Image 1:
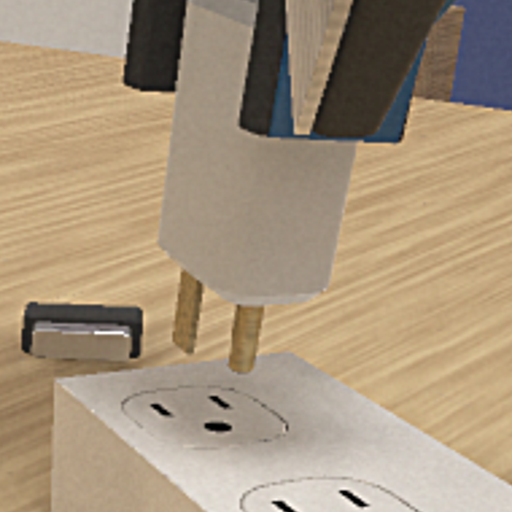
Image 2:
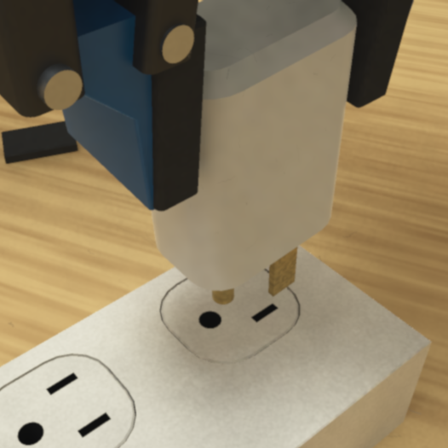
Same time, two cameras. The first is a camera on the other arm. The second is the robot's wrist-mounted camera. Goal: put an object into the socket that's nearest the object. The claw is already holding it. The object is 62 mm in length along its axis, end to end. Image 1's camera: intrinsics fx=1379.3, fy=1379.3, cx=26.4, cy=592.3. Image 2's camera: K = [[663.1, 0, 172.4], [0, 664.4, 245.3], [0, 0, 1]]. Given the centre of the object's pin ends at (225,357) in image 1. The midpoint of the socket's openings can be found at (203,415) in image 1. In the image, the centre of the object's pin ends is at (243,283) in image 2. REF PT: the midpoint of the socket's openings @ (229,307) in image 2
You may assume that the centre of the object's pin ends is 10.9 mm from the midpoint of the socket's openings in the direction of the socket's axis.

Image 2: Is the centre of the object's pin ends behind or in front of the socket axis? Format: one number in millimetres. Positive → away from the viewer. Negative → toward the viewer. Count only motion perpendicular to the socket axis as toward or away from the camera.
-2
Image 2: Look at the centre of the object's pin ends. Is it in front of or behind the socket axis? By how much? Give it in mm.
in front, 2 mm
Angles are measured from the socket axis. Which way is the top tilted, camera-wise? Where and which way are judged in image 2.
Toward the camera.
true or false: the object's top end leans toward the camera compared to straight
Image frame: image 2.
true
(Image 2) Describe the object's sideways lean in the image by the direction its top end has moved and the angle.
Left, 2°
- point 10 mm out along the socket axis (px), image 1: (207,364)
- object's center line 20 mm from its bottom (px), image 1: (242,251)
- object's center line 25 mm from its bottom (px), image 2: (243,199)
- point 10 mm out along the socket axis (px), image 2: (230,277)
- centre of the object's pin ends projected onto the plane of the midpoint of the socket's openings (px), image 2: (242,316)
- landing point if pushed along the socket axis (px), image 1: (220,412)
